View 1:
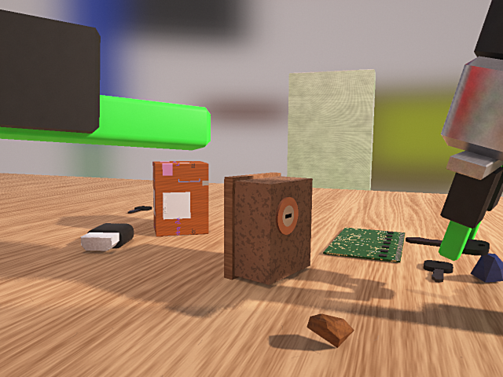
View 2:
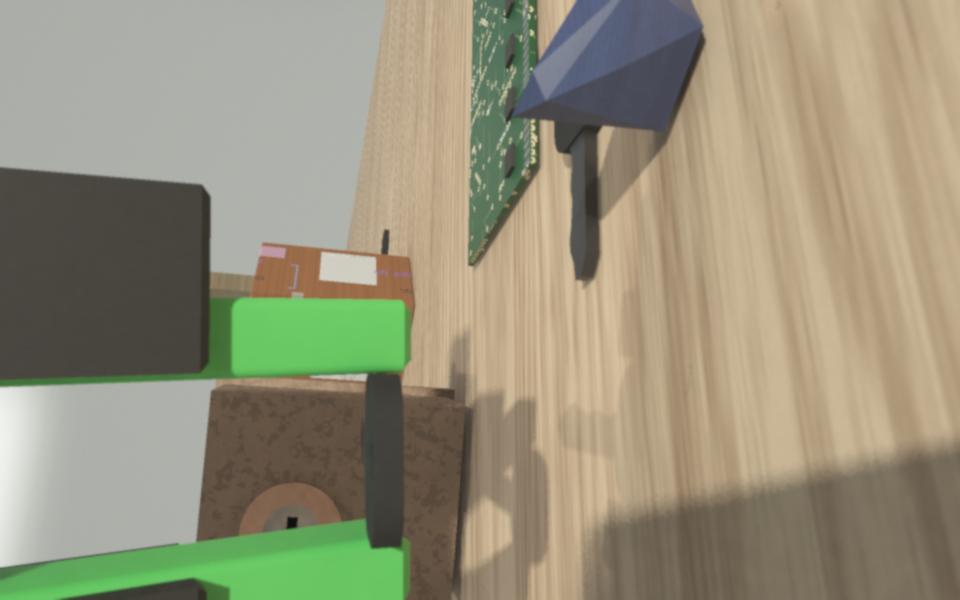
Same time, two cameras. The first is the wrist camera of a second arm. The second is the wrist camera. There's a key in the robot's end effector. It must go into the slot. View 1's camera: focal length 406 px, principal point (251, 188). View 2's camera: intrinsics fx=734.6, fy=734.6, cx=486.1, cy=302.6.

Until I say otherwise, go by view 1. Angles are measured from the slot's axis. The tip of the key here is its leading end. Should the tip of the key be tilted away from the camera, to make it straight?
Yes

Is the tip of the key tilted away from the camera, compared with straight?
No

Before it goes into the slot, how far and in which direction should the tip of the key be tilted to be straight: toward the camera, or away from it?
3° away from the camera

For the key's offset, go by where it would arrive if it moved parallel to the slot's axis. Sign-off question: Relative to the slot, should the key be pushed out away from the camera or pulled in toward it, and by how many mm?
In toward the camera, 32.0 mm

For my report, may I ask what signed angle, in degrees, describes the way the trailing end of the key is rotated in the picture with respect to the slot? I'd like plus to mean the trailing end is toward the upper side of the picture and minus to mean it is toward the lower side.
+2°

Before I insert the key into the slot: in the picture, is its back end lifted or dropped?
Lifted

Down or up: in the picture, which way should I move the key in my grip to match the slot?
up

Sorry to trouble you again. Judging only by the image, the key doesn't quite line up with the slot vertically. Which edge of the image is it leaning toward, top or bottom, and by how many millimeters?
Bottom, 3.5 mm

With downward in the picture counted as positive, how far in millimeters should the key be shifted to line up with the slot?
-3.5 mm
